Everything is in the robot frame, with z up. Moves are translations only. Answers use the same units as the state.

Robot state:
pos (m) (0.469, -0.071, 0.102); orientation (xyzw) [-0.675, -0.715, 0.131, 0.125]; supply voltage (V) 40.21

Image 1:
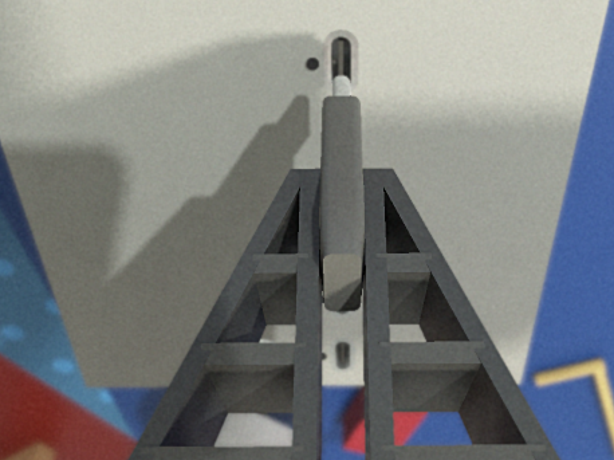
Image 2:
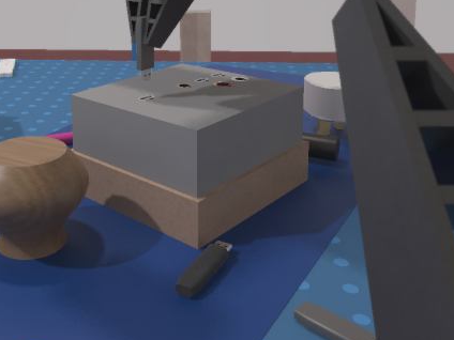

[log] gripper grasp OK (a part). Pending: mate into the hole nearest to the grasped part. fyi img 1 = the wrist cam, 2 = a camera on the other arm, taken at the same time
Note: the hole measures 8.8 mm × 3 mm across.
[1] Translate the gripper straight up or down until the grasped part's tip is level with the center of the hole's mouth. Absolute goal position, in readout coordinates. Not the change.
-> (0.469, -0.071, 0.092)
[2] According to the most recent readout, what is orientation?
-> [-0.675, -0.715, 0.131, 0.125]
